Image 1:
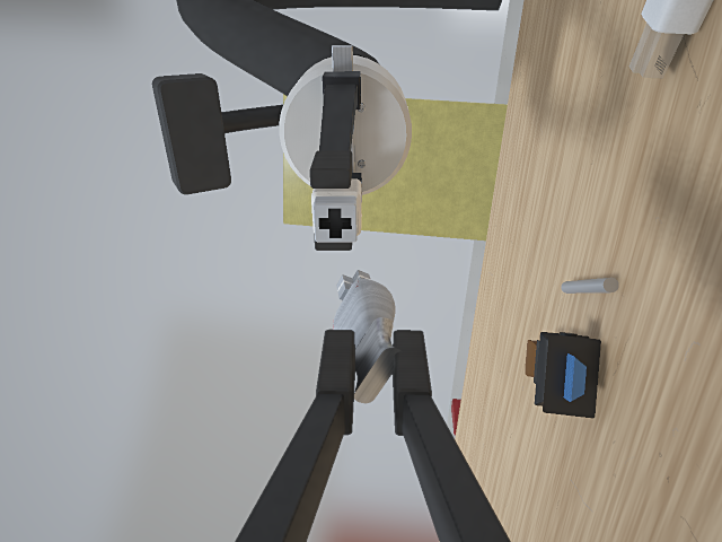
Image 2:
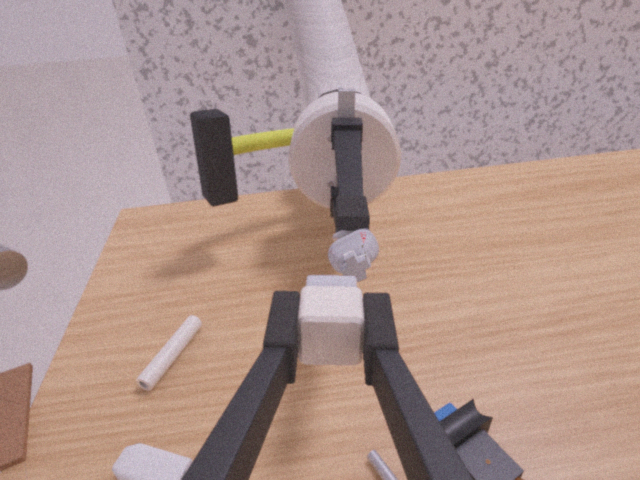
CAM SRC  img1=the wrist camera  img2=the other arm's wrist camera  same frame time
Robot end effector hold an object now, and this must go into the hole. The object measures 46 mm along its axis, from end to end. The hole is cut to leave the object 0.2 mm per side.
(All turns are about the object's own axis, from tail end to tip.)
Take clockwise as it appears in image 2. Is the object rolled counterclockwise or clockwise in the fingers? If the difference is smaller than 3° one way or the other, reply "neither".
counterclockwise

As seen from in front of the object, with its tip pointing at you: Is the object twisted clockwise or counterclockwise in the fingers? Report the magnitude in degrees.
29° counterclockwise

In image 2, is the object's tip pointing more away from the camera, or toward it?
toward

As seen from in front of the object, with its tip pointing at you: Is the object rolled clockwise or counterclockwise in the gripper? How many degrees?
29° counterclockwise

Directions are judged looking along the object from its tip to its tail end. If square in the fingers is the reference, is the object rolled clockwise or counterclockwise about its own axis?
counterclockwise
